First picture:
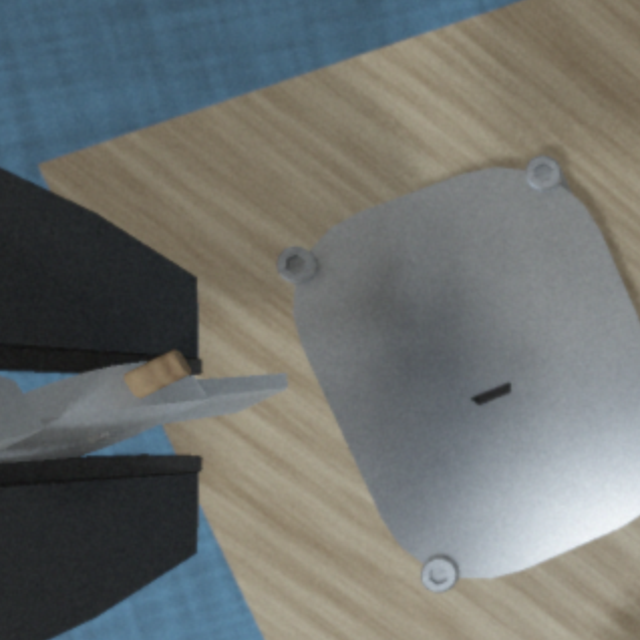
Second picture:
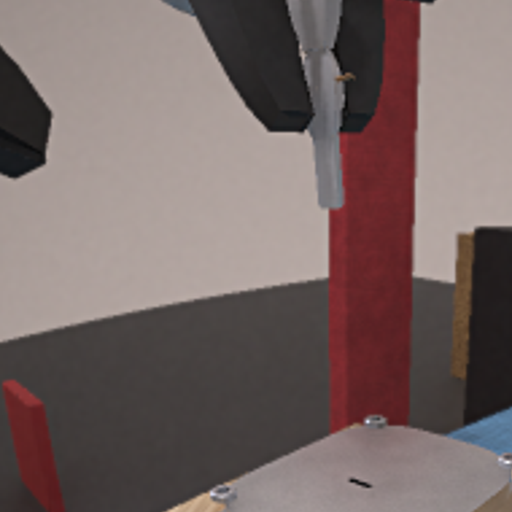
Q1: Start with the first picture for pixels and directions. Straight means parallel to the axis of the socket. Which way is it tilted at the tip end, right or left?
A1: right
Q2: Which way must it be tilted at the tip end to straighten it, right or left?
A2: left
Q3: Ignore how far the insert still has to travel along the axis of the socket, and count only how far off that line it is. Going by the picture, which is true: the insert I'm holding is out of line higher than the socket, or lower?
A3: lower
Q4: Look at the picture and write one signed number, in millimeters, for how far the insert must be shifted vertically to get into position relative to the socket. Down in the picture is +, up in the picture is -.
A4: -1.5 mm
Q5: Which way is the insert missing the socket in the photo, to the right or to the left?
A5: It's missing it to the left.
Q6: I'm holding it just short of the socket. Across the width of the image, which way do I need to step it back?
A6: To the right.
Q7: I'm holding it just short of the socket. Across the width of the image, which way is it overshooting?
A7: To the left.
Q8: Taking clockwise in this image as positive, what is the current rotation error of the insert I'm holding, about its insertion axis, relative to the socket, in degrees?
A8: -4°
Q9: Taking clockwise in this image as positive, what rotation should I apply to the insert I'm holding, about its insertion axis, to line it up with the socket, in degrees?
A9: +4°
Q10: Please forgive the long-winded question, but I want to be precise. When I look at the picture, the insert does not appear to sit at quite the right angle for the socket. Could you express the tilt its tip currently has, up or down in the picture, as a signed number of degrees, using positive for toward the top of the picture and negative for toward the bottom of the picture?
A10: +5°
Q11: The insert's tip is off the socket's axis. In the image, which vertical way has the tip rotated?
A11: Up
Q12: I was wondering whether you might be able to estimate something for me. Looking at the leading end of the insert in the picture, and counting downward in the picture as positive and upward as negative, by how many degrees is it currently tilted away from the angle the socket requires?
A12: -5°
